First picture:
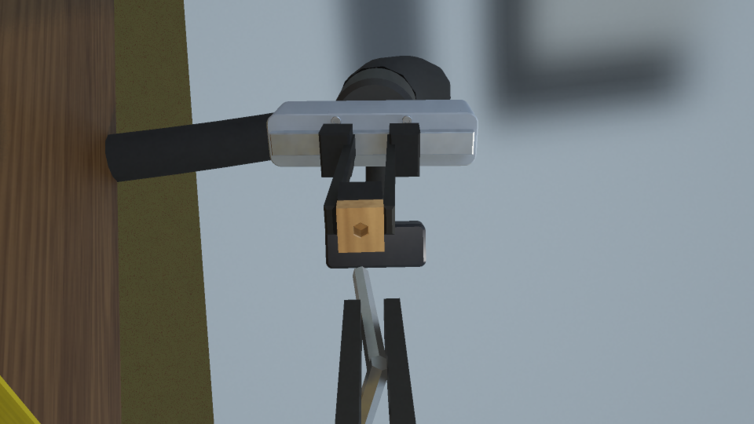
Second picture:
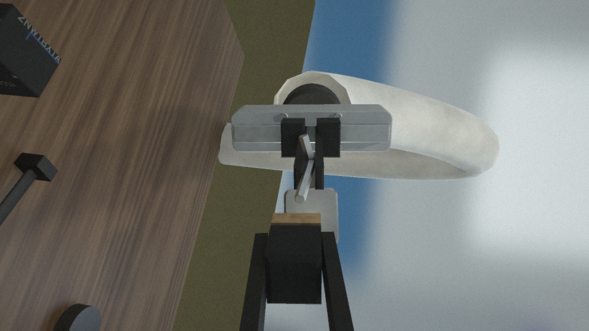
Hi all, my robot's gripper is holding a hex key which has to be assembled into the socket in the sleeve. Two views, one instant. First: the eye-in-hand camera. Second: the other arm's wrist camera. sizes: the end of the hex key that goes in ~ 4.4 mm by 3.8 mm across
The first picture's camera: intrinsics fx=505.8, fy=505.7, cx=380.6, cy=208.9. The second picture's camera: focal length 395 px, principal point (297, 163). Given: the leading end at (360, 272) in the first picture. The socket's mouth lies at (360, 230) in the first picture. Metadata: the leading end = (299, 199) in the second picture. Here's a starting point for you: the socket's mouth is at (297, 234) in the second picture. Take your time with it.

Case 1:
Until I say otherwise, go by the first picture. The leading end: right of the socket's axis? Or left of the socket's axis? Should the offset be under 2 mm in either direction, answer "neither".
neither

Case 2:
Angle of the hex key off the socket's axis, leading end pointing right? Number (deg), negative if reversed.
-6

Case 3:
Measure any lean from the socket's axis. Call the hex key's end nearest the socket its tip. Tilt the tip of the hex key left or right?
Right

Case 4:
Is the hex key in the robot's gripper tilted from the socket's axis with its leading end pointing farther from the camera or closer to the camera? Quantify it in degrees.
Closer, 1 deg

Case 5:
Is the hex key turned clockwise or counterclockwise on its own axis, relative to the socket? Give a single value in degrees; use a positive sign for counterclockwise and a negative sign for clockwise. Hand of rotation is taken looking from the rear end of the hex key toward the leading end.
-15

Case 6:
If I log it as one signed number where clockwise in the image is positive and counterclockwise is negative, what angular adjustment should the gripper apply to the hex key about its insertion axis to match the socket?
-15°

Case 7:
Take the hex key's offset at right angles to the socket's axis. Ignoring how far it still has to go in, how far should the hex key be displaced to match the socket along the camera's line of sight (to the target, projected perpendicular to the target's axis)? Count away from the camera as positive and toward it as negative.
-1.2 mm

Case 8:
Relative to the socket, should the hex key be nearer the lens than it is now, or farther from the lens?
Nearer
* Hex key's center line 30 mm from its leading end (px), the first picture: (373, 347)
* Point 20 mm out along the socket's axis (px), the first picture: (360, 262)
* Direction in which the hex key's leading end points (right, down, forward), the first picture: [-0.13, -0.41, 0.90]
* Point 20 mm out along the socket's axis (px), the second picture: (299, 206)
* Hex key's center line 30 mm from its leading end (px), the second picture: (309, 168)
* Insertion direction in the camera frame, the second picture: [-0.04, 0.34, -0.94]
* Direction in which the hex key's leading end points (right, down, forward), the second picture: [-0.14, 0.36, -0.92]
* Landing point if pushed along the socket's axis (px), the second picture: (297, 231)
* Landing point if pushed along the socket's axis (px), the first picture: (360, 234)
